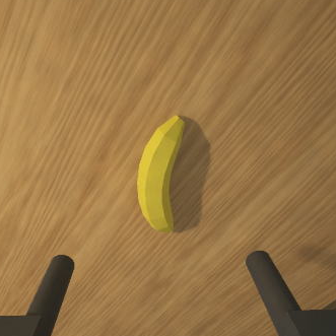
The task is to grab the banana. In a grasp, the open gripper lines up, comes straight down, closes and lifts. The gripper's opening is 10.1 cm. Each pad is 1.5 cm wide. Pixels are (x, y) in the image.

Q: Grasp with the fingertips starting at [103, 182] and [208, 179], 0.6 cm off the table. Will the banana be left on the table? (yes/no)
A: no
